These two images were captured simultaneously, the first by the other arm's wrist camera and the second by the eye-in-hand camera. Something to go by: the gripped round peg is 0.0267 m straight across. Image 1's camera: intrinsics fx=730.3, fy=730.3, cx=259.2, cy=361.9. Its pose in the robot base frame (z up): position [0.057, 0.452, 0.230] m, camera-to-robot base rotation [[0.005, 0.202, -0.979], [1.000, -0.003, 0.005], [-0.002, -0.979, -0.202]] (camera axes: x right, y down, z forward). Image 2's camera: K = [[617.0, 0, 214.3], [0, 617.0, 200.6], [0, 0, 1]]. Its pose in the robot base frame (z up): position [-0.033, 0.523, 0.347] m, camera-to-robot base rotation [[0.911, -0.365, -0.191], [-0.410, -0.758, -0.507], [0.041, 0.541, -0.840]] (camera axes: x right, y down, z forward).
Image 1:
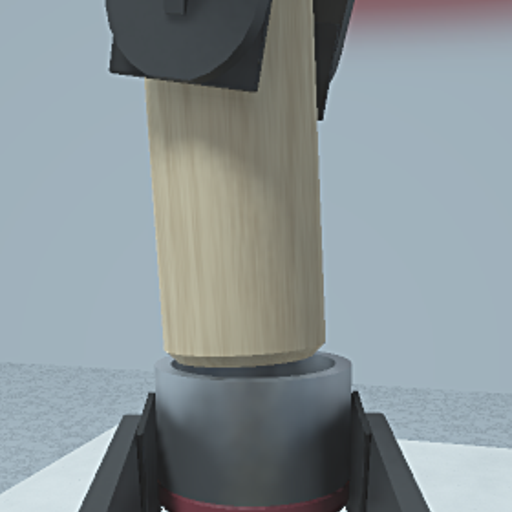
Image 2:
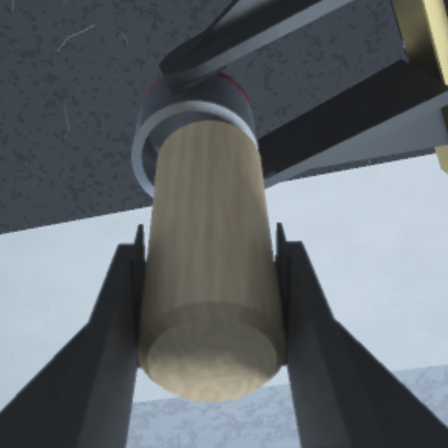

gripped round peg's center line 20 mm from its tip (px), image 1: [238, 233]
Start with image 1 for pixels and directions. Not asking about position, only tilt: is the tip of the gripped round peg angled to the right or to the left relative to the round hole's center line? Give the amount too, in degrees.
3° right
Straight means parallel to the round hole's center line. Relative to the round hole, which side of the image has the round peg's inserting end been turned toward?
Right
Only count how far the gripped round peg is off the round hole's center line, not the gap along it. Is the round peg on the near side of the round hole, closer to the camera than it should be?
Yes
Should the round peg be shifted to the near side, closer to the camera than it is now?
No
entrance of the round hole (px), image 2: [195, 159]
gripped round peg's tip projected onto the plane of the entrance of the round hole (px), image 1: [245, 365]
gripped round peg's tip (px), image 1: [245, 355]
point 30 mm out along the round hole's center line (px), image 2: [193, 226]
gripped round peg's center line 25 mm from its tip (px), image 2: [209, 221]
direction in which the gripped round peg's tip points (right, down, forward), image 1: [0.05, 0.99, 0.15]
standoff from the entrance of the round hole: 1.6 mm
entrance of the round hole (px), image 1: [253, 362]
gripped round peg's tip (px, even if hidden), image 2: [208, 161]
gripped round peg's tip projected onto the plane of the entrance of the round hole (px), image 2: [208, 158]
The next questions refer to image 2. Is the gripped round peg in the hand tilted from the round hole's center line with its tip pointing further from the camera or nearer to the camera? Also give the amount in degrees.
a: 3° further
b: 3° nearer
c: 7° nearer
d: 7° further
b
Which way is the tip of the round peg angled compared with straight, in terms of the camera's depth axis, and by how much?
Toward the camera, 3°
